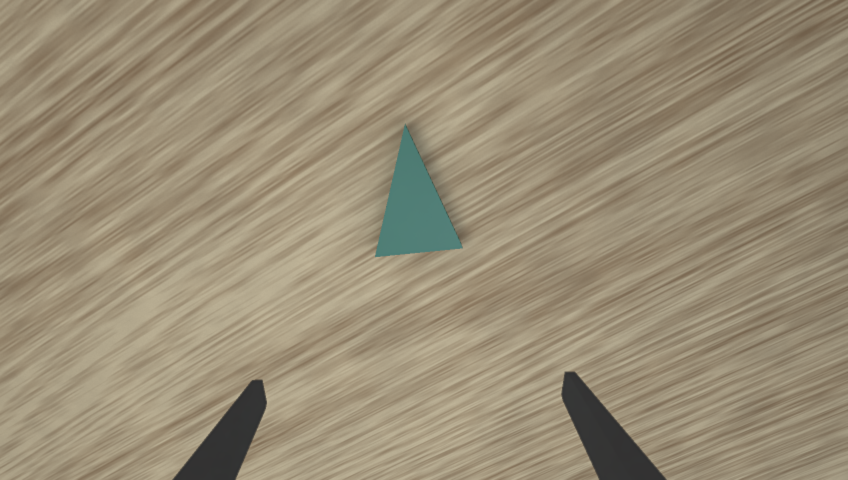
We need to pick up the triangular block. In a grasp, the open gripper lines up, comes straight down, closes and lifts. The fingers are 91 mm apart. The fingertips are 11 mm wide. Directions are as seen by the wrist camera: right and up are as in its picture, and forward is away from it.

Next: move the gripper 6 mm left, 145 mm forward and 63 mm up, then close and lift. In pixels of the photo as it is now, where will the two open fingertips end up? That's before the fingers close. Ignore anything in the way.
(345, 215) and (478, 213)

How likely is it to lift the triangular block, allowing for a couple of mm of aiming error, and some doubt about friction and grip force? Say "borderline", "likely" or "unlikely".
unlikely

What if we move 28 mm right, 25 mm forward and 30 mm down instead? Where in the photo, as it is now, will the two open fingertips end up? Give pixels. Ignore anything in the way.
(368, 445) and (612, 437)

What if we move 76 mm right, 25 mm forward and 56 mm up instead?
(500, 212) and (741, 209)
